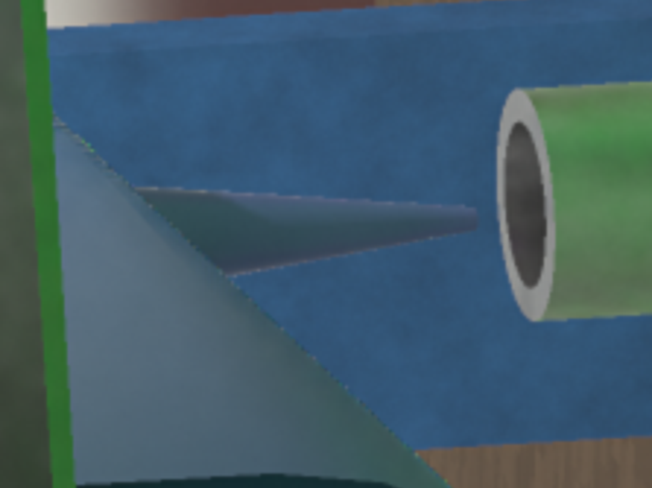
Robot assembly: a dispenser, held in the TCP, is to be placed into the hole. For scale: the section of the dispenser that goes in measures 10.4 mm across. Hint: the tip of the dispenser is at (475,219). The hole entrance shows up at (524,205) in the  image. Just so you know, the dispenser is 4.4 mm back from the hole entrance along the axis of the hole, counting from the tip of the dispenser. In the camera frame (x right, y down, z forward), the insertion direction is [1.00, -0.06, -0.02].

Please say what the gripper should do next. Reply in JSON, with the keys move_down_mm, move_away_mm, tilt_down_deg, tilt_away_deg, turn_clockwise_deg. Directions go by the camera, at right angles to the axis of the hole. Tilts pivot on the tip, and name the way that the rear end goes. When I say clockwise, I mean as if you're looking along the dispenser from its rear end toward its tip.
{"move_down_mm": -1.0, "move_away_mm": 0.0, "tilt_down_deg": 0, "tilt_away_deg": 0, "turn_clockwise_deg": 0}
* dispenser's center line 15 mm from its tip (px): (306,229)
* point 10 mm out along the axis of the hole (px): (411,211)
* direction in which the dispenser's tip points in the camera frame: [1.00, -0.06, -0.02]
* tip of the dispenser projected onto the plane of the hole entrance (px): (524,215)
